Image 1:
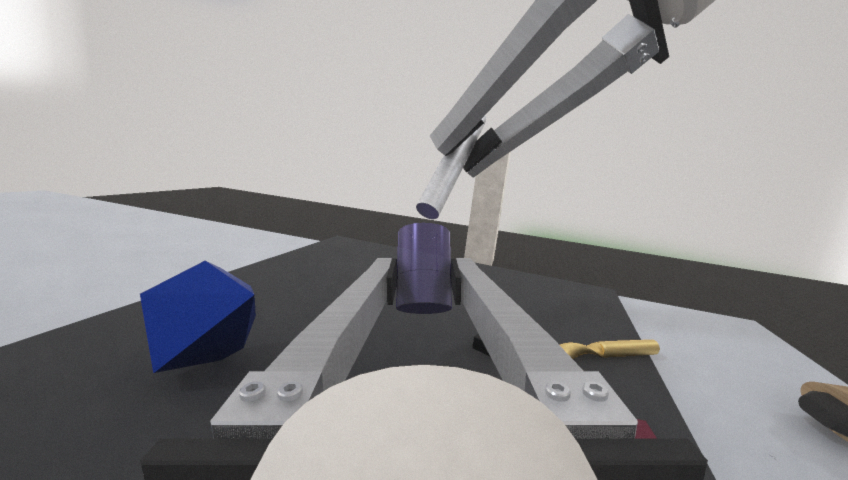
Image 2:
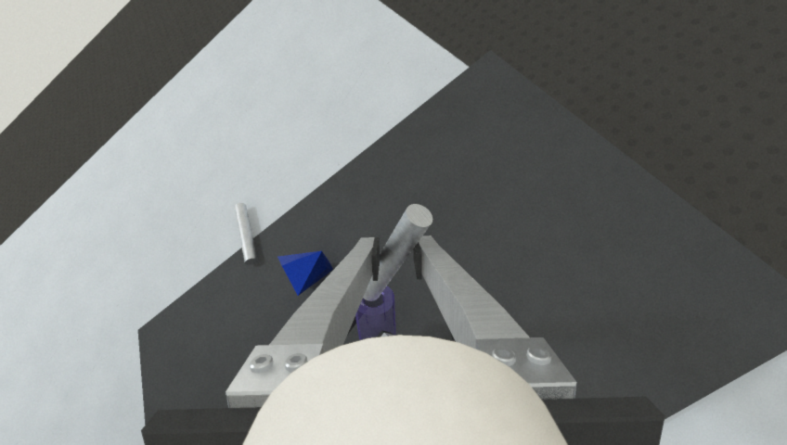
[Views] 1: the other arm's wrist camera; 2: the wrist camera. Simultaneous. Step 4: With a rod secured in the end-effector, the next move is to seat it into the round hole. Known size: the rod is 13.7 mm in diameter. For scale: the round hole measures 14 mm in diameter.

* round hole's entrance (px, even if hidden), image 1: [423, 233]
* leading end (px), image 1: [427, 211]
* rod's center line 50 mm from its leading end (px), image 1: [459, 150]
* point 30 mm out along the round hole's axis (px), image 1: [423, 185]
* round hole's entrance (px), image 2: [373, 298]
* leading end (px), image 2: [369, 291]
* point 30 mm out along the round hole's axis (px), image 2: [370, 267]
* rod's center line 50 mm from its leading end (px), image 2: [396, 250]
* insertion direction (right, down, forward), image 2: [0.03, 0.79, 0.62]
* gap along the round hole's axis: 11.7 mm
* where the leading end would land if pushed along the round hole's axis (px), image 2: [371, 302]
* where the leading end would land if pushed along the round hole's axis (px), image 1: [427, 230]
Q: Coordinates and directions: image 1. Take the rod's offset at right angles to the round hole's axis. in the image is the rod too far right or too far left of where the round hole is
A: too far right
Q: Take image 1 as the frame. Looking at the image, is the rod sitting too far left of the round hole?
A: No
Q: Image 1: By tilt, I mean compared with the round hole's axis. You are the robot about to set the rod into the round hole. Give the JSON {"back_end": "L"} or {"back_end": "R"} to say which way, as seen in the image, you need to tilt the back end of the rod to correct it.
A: {"back_end": "L"}
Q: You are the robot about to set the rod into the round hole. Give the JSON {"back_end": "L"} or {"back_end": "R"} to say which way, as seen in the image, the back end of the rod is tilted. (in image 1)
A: {"back_end": "R"}
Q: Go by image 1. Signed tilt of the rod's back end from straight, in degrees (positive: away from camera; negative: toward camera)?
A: +9°
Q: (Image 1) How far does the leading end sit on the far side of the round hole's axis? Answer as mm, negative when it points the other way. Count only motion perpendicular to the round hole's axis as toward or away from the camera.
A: -3.7
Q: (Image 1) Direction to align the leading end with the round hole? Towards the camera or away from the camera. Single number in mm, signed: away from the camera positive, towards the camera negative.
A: 3.7
